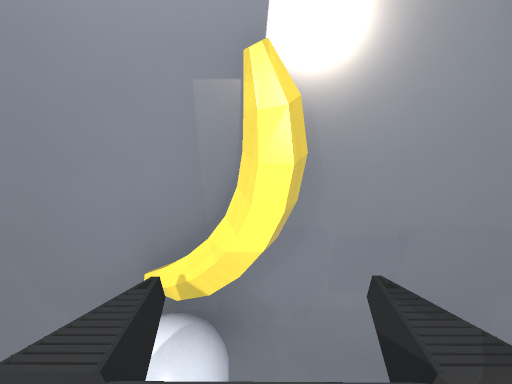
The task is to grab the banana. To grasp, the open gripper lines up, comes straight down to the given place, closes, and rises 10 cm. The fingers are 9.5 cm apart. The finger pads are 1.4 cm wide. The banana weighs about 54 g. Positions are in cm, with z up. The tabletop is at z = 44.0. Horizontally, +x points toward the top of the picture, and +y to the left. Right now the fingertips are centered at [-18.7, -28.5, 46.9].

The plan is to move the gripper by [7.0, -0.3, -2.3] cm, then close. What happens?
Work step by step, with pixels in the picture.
Open fingertips: [156, 125] and [393, 120]
Their height above the table: 0.6 cm
Way in: clear.
The fingers overlap it by 1.6 cm from their tips.
Width at the pads: 2.5 cm
Once gripped, the pads press on it about 5° from head-on.
Weight: about 54 g
Center of mass: [236, 219], 4.7 cm horizontally from the middle of where it's gripped
The pads can hold that.
Answer: It's held firmly, and lifts cleanly.
